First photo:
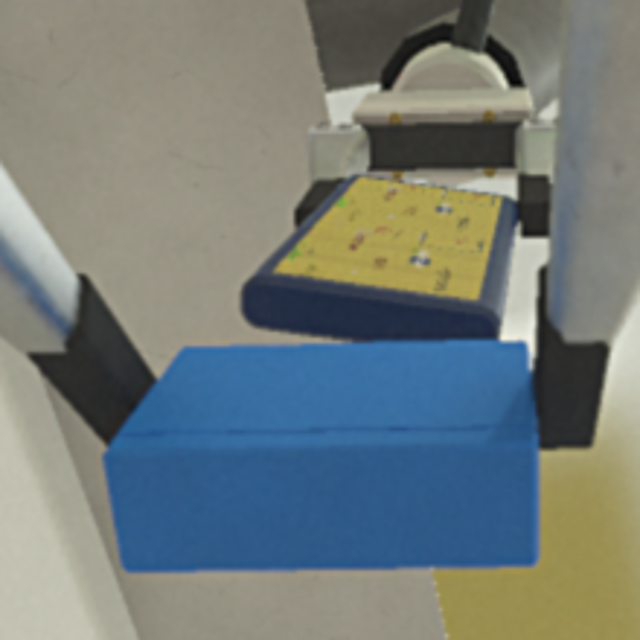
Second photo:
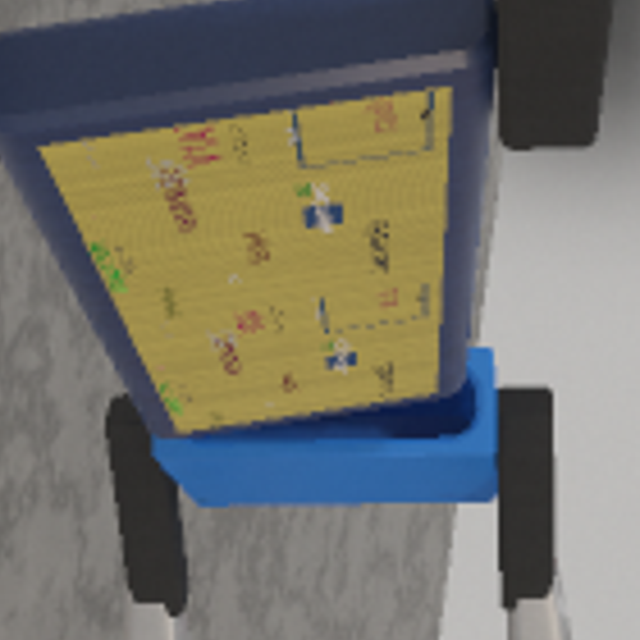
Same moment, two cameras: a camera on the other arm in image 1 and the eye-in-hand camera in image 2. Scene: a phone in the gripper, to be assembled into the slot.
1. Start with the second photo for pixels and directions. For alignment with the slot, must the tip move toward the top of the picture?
Yes
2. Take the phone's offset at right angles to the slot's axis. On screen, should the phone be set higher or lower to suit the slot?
higher
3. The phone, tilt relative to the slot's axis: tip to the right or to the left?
Left
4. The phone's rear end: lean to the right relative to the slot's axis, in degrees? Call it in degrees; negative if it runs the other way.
2.7
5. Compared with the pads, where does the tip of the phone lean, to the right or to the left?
Left
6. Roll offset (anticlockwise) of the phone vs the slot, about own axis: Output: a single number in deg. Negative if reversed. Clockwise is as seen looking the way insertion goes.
8.6
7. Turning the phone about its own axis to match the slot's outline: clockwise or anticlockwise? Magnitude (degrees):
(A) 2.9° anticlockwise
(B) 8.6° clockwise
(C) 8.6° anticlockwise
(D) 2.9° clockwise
B
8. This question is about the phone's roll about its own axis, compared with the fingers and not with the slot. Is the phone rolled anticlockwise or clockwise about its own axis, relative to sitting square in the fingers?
Anticlockwise
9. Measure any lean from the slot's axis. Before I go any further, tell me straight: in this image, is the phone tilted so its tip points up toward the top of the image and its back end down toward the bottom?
No
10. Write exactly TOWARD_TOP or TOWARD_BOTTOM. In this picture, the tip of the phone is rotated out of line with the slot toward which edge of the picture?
TOWARD_BOTTOM
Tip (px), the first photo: [369, 319]
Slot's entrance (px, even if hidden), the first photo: [357, 395]
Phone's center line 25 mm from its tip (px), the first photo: [386, 287]
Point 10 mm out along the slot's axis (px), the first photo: [362, 375]
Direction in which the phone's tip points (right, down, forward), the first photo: [-0.07, 0.42, -0.90]
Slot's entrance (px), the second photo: [324, 403]
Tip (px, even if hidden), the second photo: [304, 388]
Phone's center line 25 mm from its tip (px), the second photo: [295, 342]
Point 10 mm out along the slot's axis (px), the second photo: [318, 389]
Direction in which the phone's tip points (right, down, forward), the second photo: [0.00, 0.32, 0.95]
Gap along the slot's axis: 29.3 mm
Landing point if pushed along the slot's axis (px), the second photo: [322, 428]
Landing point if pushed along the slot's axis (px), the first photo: [353, 370]
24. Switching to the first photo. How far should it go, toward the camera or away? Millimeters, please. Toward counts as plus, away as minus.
-4.1 mm
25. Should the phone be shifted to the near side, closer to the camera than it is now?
No
